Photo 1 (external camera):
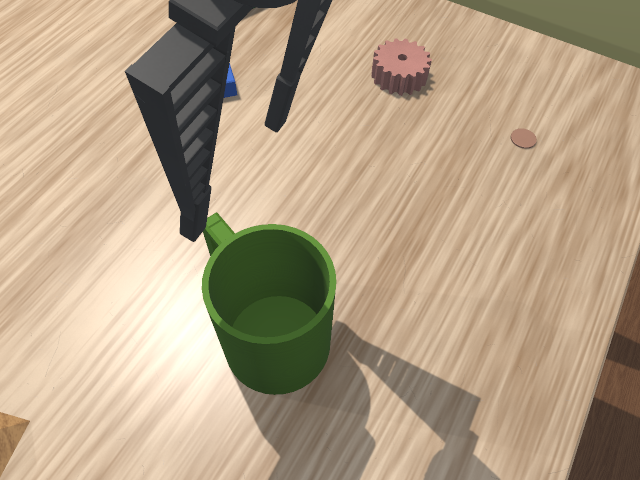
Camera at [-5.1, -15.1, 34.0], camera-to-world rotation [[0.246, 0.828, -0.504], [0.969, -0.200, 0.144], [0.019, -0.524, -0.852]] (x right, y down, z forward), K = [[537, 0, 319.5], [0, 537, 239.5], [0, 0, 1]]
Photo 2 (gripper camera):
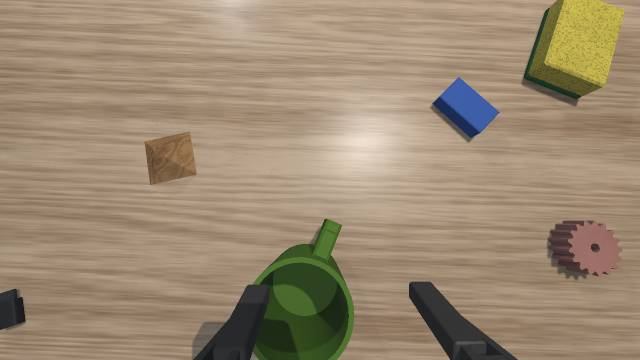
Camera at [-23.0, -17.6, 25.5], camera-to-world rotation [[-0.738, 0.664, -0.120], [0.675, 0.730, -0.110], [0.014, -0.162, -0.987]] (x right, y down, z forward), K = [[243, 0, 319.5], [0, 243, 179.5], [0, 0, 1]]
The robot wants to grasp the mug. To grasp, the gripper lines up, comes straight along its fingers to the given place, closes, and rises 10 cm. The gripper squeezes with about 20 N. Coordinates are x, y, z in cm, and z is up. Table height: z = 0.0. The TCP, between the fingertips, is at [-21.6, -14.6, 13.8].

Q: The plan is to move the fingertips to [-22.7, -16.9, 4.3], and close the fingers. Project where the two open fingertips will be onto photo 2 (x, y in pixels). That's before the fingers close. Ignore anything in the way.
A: [282, 228] and [356, 227]

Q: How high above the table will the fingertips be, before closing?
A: 4.3 cm

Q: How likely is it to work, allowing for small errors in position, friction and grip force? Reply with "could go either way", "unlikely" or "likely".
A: likely

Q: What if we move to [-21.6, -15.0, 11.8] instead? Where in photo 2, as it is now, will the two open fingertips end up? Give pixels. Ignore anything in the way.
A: [272, 275] and [389, 273]

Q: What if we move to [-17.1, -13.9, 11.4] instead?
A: [221, 350] and [340, 347]

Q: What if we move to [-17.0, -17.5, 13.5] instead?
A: [152, 312] and [290, 310]

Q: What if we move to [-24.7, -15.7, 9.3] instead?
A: [307, 225] and [403, 223]

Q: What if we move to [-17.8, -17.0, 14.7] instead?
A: [154, 321] and [310, 317]

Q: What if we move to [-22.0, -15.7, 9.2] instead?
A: [275, 253] and [372, 251]

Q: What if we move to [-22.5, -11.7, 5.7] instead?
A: [322, 281] and [403, 280]

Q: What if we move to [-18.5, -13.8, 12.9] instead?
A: [234, 346] and [368, 343]
